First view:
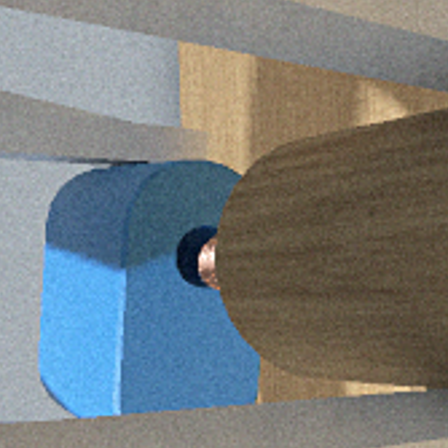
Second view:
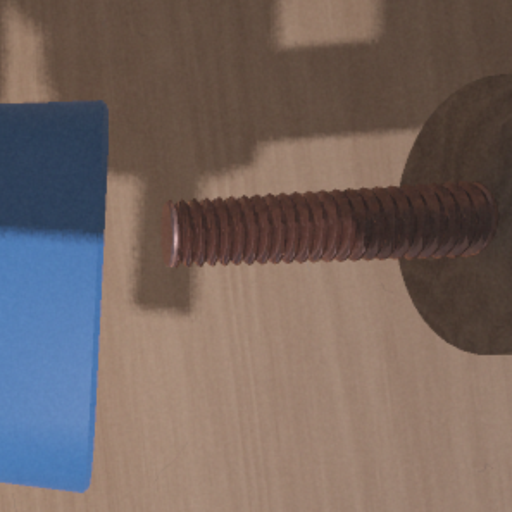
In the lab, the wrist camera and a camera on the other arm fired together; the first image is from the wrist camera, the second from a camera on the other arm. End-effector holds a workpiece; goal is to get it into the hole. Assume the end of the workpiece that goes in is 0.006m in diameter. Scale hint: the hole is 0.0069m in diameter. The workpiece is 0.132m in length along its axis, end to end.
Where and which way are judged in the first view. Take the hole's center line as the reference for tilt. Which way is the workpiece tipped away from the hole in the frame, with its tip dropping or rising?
dropping
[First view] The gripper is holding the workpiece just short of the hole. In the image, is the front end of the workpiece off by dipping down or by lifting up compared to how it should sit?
down
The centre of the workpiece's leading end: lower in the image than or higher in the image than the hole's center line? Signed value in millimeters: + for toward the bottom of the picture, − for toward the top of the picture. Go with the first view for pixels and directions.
+0.5
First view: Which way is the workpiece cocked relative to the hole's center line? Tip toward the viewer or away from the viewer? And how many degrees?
toward, 0.4°
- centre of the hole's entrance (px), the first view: (207, 256)
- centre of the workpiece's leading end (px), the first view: (224, 263)
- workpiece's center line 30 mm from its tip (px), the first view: (382, 254)
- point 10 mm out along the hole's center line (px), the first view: (245, 261)
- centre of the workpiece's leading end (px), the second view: (166, 234)
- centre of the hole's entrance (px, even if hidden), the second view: (99, 228)
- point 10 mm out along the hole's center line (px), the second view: (222, 230)
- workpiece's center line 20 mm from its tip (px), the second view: (438, 220)
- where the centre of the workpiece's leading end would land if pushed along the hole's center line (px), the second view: (99, 233)
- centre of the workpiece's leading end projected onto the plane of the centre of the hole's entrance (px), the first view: (203, 261)
